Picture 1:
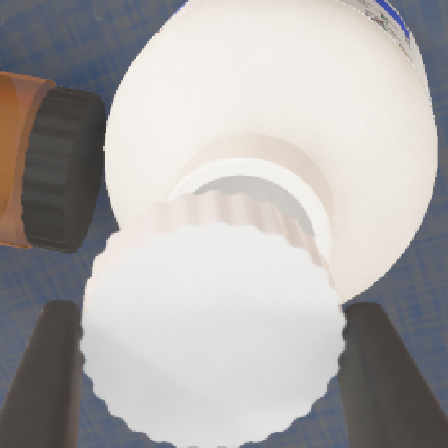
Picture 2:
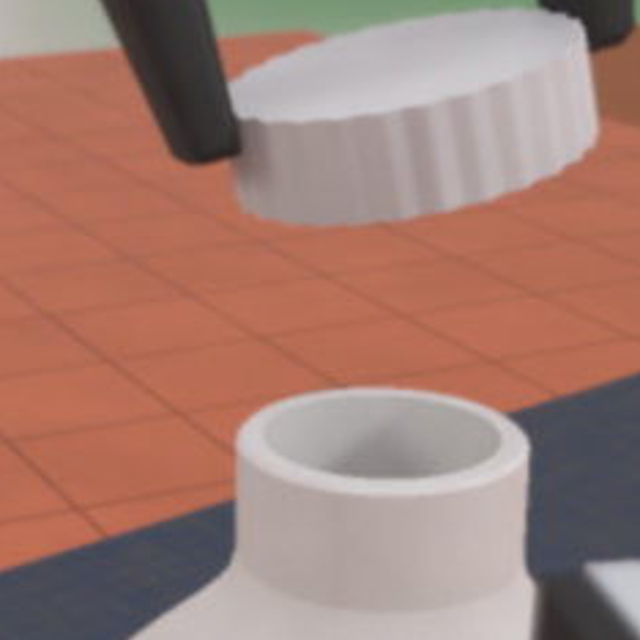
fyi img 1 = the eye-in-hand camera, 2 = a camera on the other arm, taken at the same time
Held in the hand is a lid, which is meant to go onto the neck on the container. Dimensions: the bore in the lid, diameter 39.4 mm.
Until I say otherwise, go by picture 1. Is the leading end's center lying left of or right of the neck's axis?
Left

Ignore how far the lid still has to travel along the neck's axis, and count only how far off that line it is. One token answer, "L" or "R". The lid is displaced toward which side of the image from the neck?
L

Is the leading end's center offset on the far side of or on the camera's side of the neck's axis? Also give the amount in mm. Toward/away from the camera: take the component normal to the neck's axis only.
Camera's side, 4 mm

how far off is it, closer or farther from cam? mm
closer, 4 mm
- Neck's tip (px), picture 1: (241, 245)
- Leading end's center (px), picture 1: (208, 309)
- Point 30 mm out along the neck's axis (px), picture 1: (222, 312)
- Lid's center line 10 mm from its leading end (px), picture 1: (211, 338)
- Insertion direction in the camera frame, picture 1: [0.21, -0.55, 0.81]
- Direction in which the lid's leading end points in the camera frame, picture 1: [0.00, -0.58, 0.82]
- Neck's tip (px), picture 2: (381, 434)
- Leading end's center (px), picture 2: (414, 161)
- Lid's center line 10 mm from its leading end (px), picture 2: (400, 82)
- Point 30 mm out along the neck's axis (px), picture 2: (387, 208)
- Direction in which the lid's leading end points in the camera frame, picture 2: [0.23, 0.91, 0.35]
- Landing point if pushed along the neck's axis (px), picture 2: (405, 444)
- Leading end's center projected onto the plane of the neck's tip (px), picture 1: (235, 226)
